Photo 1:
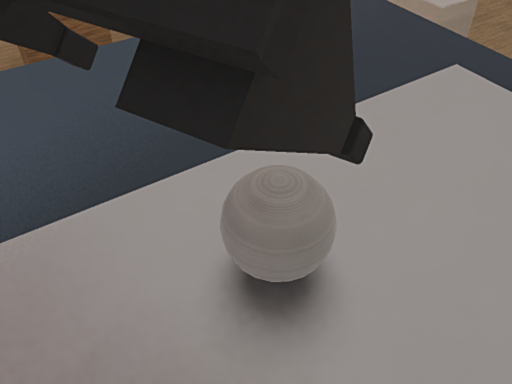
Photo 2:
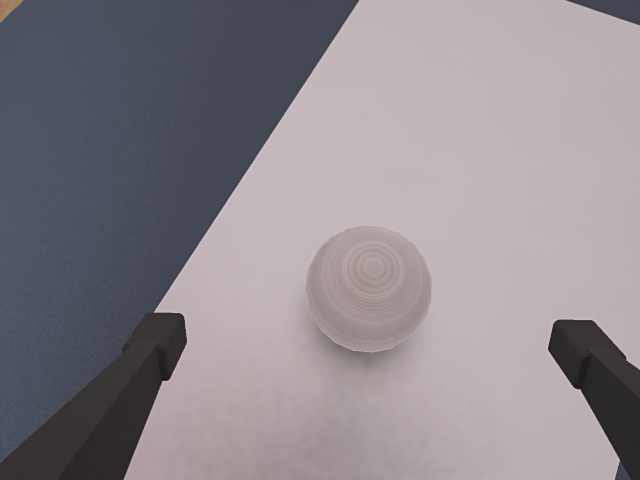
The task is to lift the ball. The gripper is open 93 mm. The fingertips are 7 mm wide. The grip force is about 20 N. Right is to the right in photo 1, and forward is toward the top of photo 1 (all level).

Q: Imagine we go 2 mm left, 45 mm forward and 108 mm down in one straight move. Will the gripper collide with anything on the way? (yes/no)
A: yes
